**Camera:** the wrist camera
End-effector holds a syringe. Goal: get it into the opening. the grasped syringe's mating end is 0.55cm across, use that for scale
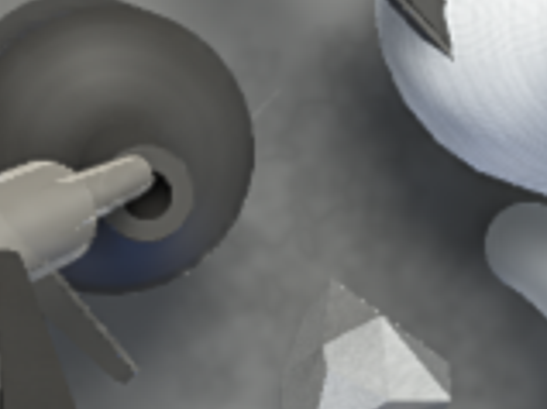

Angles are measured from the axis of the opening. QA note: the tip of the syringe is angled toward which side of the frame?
Right

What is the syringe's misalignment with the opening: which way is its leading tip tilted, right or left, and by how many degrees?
Right, 29 degrees

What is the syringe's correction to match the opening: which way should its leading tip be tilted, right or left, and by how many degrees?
Left, 29 degrees

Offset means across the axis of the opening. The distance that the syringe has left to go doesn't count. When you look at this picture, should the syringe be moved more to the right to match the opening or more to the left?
right

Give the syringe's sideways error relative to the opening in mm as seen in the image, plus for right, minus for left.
-1.6 mm

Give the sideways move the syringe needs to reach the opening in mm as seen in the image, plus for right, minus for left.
+1.6 mm

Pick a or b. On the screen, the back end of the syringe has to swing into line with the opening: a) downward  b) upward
b

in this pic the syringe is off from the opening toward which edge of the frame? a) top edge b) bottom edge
a

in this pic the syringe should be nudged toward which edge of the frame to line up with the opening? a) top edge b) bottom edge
b

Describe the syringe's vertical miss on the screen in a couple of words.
Too far up
